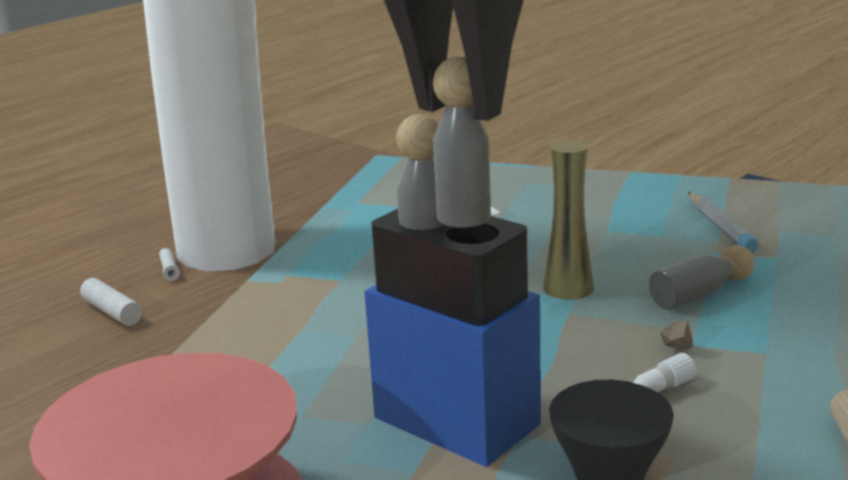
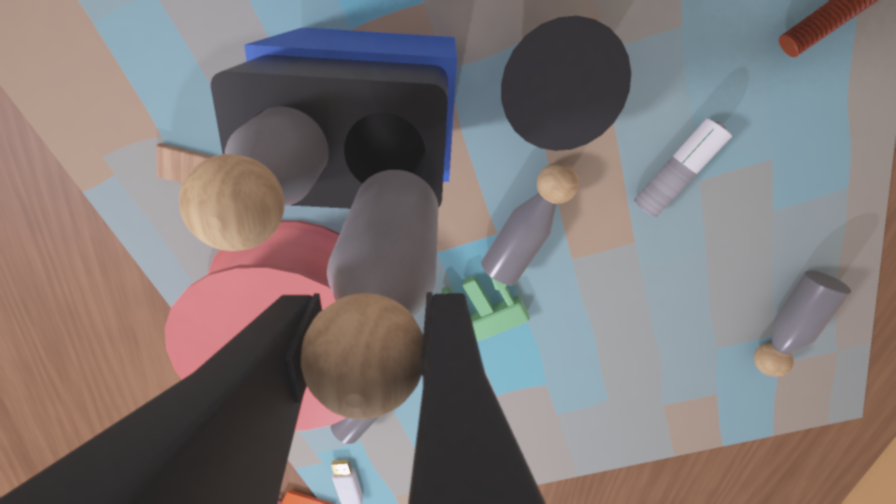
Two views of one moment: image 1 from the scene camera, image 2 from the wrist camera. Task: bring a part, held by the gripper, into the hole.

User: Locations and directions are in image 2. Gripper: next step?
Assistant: Move the part 7.4 mm left and 9.4 mm towards the camera. Then guide it straight in.
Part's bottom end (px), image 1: (464,217)
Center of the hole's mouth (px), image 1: (472,233)
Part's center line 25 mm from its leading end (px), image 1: (461,160)
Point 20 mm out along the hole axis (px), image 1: (471,189)
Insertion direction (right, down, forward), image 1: [0.05, 0.91, 0.41]
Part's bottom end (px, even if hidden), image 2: (396,208)
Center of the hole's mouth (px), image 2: (384,153)
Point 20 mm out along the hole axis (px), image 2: (375,179)
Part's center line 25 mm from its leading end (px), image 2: (386,255)
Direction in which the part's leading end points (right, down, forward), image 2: [0.00, -0.50, 0.87]
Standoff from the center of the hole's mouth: 12.6 mm
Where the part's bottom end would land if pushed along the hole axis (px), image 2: (400,191)
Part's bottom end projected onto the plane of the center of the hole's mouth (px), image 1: (465,244)
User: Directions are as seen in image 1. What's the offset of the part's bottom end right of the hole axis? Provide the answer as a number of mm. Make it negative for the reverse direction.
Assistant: -3.3
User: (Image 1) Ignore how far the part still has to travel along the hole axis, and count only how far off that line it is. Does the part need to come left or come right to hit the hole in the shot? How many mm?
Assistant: Right, 3.3 mm
